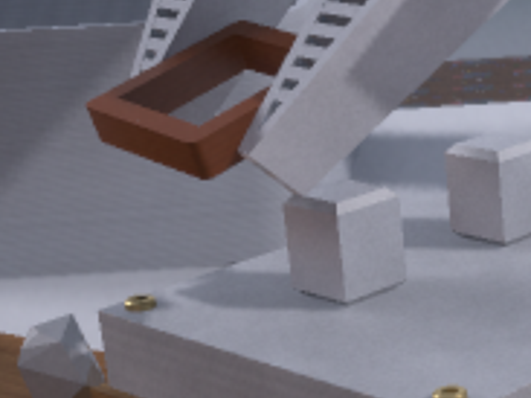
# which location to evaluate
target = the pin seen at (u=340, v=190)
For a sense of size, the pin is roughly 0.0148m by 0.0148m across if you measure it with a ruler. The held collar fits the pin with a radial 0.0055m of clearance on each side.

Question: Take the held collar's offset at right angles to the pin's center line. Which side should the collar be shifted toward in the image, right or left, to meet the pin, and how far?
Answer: Right, 17.4 mm

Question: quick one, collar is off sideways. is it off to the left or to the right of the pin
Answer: to the left

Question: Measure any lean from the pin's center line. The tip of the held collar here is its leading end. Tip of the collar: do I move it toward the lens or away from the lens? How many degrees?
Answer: Toward the lens, 12°

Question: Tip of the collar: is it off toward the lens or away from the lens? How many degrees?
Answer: Away from the lens, 12°

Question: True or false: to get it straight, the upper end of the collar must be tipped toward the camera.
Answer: False

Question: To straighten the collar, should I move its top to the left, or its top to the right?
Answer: Top to the right

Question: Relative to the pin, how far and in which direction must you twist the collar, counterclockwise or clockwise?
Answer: Twist it 5° counterclockwise.
